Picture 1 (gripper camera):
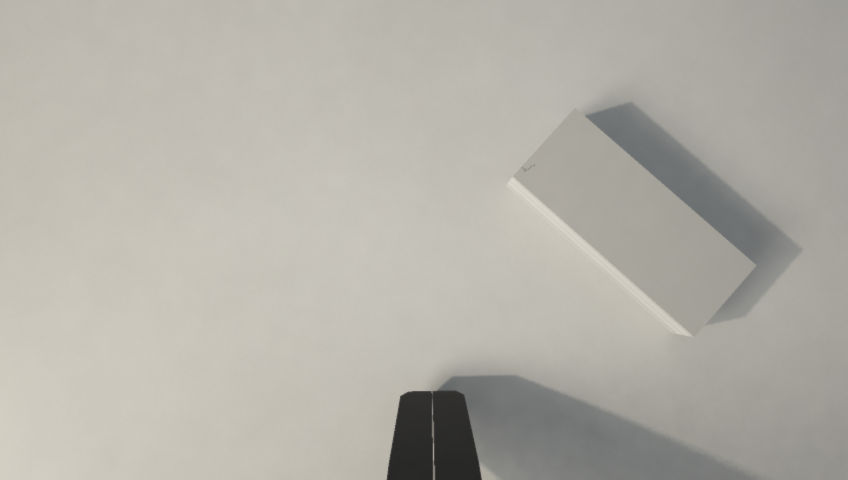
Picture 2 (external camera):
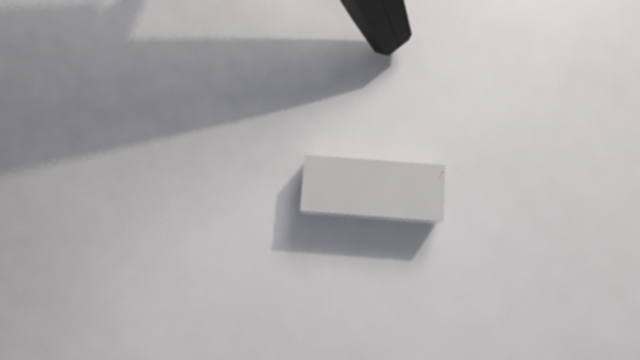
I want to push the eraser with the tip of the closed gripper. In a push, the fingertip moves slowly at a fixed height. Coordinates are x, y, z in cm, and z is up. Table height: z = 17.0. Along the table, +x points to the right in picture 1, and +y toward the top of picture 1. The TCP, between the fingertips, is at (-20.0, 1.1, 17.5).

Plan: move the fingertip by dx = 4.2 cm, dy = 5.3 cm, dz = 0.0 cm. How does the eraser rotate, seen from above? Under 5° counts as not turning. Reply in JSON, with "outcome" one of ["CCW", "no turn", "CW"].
{"outcome": "CW"}

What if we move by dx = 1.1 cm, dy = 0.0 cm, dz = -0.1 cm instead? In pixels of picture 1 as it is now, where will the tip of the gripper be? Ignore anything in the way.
(480, 396)

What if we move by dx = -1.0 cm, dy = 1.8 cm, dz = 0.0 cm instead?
(389, 319)

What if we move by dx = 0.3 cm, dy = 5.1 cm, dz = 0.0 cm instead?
(445, 181)

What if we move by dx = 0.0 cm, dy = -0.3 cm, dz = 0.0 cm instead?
(433, 412)
